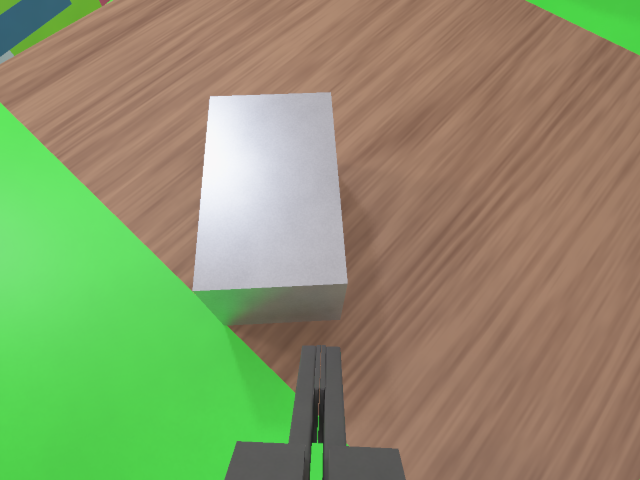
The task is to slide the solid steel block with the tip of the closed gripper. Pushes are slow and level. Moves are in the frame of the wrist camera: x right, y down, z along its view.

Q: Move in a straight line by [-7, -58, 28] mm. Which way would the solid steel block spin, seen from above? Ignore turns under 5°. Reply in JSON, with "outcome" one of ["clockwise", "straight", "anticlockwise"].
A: {"outcome": "anticlockwise"}

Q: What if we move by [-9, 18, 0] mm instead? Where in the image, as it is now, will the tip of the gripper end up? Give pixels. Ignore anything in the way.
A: [295, 416]

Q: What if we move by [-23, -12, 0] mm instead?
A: [261, 337]
